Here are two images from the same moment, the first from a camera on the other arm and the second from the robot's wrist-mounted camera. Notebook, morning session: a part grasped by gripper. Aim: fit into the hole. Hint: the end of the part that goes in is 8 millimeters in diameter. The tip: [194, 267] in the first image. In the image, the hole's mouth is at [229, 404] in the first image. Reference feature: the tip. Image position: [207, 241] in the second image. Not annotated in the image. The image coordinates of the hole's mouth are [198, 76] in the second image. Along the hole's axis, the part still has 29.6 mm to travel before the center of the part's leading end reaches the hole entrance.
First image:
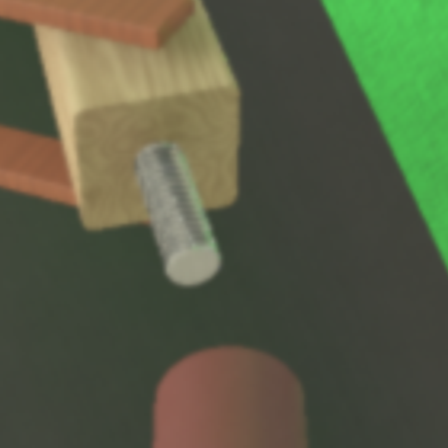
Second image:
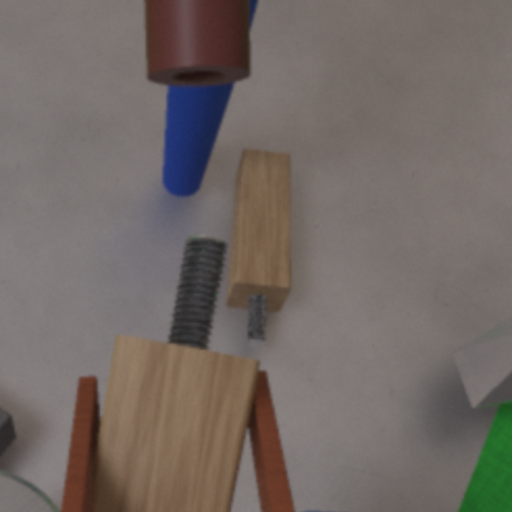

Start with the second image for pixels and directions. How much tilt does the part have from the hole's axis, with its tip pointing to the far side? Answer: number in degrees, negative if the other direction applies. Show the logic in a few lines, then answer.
If it were straight, the part would be seen about 89° from end-on
It's seen about 74° from end-on
Its rear end leans 89 - 74 = 15° to the near side, so its tip points to the far side
Answer: 15

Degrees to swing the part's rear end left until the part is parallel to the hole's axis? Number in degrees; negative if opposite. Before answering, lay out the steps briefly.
Tip at [207, 241]
30 mm back along its center line: [177, 403]
If it were straight, that would be at [211, 404]
The difference has a component of 33.4 px left
At about 5.51 px/mm, that's 33.4 / 5.51 = 6.1 mm
Its rear end leans asin(6.1 / 30) = 12° that way, so its tip points right
Answer: -12

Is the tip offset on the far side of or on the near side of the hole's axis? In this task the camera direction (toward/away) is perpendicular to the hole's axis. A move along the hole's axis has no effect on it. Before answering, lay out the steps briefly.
The second image: tip at [207, 241], hole at [198, 76]
The first image: tip at [194, 267], hole at [229, 404]
Let g be the gap along the axis, d the offset away from the second image's camera, and s the offset to the right in the second image
s ≈ 0.7 mm
In the second image it looks 28.2 mm out along the axis: 0.98 g + 0.19 d = 28.2
In the first image it looks -4.8 mm across the axis (right is positive): 1.0 d - 0.04 s = -4.8
Solving: g = 29.7 mm, d = -4.8 mm
Answer: Near side

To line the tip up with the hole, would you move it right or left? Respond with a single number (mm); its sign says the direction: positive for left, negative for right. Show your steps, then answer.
Tip at [207, 241], hole at [198, 76]
Gap along the axis ≈ 29.6 mm
Pushed straight in, it lands at [202, 71]
Its miss has a component of 3.7 px right
Scale that way ≈ 5.59 px/mm
Offset = 3.7 / 5.59 = 0.7 mm
Answer: 0.7
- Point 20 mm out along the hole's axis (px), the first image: [228, 306]
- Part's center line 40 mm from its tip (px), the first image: [131, 77]
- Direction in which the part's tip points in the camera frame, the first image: [0.27, 0.83, -0.49]
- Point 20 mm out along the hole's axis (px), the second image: [202, 189]
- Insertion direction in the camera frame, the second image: [-0.03, -0.99, -0.14]
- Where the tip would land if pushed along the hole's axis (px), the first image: [192, 407]

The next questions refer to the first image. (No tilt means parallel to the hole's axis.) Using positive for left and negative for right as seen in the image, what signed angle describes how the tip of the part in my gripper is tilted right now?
-15°

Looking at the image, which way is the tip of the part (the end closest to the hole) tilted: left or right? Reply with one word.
right

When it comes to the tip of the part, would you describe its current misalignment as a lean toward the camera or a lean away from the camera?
Away

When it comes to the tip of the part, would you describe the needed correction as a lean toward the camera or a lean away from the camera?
Toward
